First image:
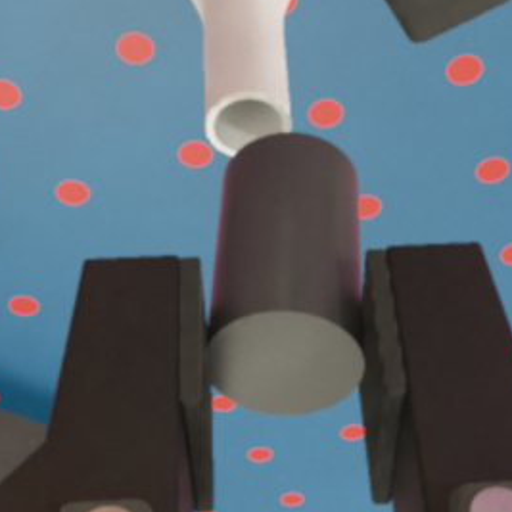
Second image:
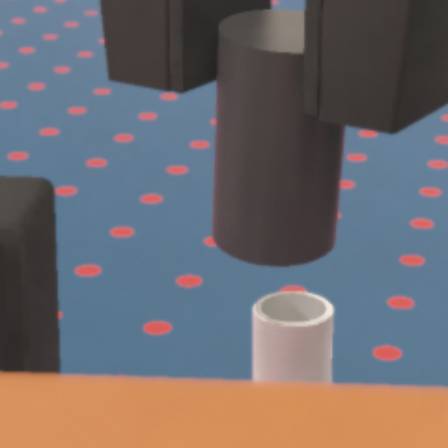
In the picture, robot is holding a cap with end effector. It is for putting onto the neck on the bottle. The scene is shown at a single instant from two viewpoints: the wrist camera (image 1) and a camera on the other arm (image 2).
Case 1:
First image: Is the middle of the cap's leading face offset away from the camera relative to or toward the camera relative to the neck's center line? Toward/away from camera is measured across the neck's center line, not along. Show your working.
The first image: leading end at (290, 185), neck at (248, 126)
The second image: leading end at (273, 237), neck at (293, 307)
Let g be the gap along the axis, d the offset away from the first image's camera, and s the offset to the right in the first image
s ≈ 4.5 mm
In the first image it looks 6.9 mm out along the axis: 0.65 g + 0.76 d - 0.02 s = 6.9
In the second image it looks 8.9 mm out along the axis: 0.9 g + 0.38 d + 0.2 s = 8.9
Solving: g = 7.8 mm, d = 2.5 mm
Answer: Away
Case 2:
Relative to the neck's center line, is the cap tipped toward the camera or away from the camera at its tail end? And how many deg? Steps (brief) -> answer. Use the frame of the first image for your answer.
If it were straight, the cap would be seen about 44° from end-on
It's seen about 40° from end-on
Its tail end leans 44 - 40 = 4° toward the camera, so its leading end points away from the camera
Answer: 4° toward
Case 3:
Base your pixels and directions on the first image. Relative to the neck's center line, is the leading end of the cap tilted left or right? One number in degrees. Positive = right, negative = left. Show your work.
Leading end at (290, 185)
20 mm back along its center line: (286, 310)
If it were straight, that would be at (301, 318)
The difference has a component of 15.4 px left
At about 9.61 px/mm, that's 15.4 / 9.61 = 1.6 mm
Its tail end leans asin(1.6 / 20) = 5° that way, so its leading end points right
Answer: 5
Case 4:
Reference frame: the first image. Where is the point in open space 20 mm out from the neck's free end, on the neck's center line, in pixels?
(254, 250)
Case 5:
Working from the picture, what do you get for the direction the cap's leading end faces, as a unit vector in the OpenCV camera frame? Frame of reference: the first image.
[0.04, -0.74, 0.67]
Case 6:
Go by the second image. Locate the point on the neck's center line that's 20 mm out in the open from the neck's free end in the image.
(296, 157)
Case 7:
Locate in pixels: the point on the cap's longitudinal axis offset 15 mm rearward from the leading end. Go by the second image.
(280, 129)
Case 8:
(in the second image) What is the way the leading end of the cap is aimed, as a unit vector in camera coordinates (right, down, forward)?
[-0.06, 0.89, 0.46]
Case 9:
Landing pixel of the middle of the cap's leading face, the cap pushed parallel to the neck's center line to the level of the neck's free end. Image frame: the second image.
(272, 291)
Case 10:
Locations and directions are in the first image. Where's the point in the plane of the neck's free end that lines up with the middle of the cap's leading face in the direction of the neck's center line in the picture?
(287, 141)
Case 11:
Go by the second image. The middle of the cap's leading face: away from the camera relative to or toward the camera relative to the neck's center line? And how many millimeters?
4.5 mm away
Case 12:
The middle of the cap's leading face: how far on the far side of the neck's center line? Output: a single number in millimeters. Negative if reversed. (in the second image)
4.5
